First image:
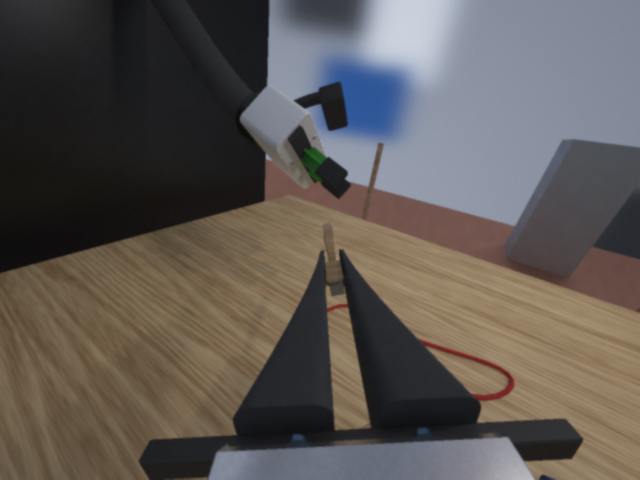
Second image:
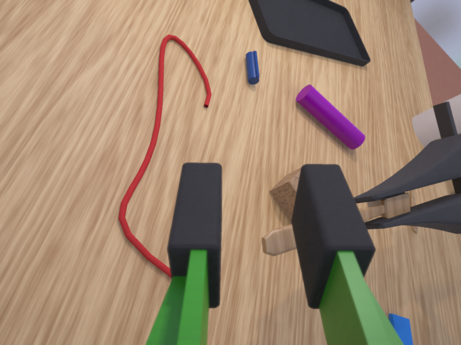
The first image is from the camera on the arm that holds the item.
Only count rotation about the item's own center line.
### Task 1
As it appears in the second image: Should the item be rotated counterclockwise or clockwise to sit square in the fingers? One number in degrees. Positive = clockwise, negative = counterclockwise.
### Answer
-9

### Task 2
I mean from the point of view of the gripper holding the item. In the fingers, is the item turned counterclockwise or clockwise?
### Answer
Counterclockwise

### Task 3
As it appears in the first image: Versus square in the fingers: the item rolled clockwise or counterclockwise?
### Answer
Counterclockwise
